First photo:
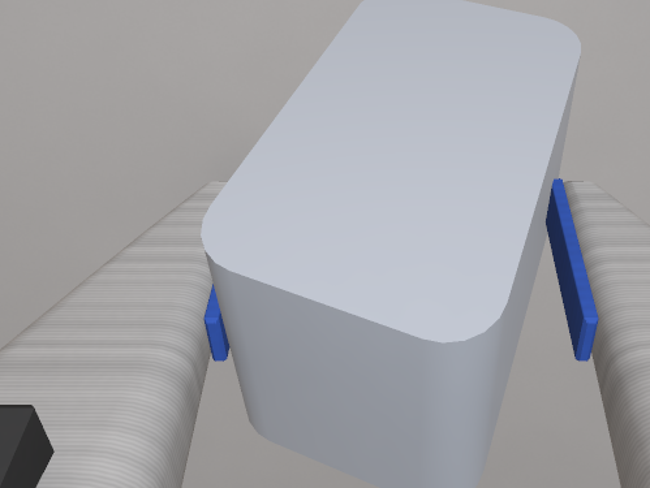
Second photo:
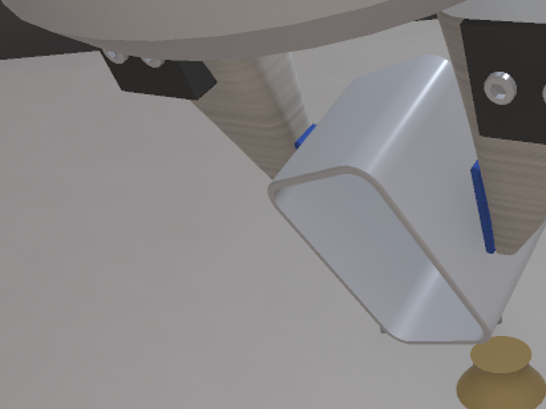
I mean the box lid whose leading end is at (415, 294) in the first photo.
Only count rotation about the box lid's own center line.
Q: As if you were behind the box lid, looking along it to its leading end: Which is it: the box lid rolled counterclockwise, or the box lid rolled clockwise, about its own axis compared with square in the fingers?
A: Clockwise

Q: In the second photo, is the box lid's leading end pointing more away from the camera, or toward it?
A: Toward
